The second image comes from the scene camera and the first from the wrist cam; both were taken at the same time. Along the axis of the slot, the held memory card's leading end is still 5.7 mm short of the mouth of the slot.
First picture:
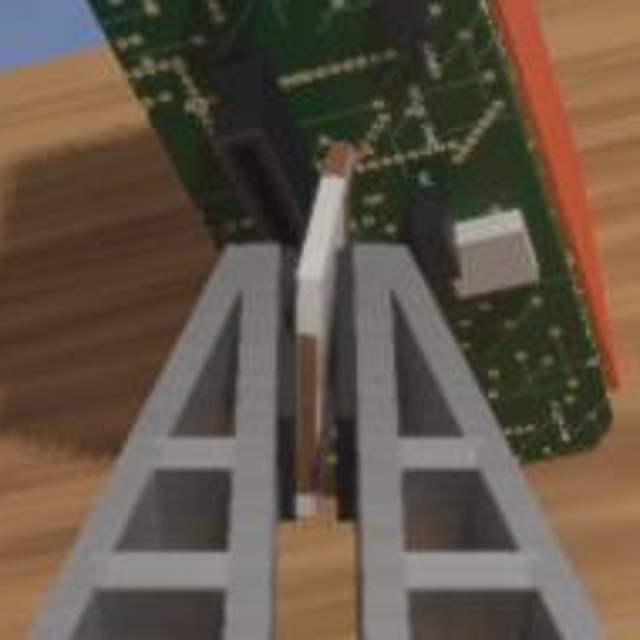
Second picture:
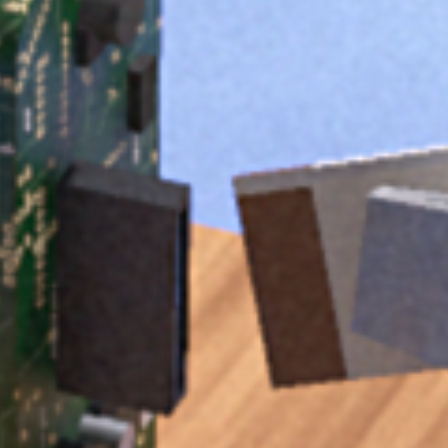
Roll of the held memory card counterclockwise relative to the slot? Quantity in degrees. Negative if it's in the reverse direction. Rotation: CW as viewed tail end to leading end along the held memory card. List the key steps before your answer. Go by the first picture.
Across its leading end, its midline runs from [329, 248] to [349, 249]
Matched to the slot, that would run from [330, 250] to [349, 246]
So it's rolled about 18° clockwise
Final answer: -18
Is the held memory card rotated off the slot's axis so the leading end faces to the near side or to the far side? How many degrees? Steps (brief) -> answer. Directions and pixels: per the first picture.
Leading end at [339, 248]
30 mm back along its center line: [309, 389]
If it were straight, that would be at [344, 479]
The difference has a component of 72.5 px to the near side
At about 6.98 px/mm, that's 72.5 / 6.98 = 10.4 mm
Its tail end leans asin(10.4 / 30) = 20° that way, so its leading end points to the far side
Final answer: far side, 20°
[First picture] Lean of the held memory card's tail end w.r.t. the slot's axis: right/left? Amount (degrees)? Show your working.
Leading end at [339, 248]
30 mm back along its center line: [309, 389]
If it were straight, that would be at [344, 479]
The difference has a component of 35.1 px left
At about 11.11 px/mm, that's 35.1 / 11.11 = 3.2 mm
Its tail end leans asin(3.2 / 30) = 6° that way, so its leading end points right
Final answer: left, 6°
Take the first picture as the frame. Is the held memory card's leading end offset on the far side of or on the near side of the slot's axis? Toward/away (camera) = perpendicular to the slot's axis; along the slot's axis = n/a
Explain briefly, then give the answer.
The first picture: leading end at [339, 248], slot at [280, 226]
The second picture: leading end at [254, 282], slot at [182, 302]
Let g be the gap along the axis, d the offset away from the first picture's camera, and s the offset to the right in the first picture
s ≈ 6.3 mm
In the first picture it looks 2.2 mm out along the axis: 0.7 g + 0.72 d - 0.02 s = 2.2
In the second picture it looks -4.0 mm across the axis (down is positive): 0.96 d - 0.28 s = -4.0
Solving: g = 5.7 mm, d = -2.3 mm
Final answer: near side
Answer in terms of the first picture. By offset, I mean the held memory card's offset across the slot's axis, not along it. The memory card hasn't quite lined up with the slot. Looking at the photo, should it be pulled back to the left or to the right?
It should be pulled back to the left.
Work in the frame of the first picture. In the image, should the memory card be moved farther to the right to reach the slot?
No
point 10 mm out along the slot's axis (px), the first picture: [279, 293]
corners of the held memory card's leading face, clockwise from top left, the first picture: [332, 140], [352, 142], [346, 350], [327, 349]
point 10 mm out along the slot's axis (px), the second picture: [267, 322]
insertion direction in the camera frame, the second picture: [-0.95, -0.20, 0.23]
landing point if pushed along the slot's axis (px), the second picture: [206, 271]
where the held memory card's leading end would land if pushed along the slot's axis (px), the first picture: [338, 210]
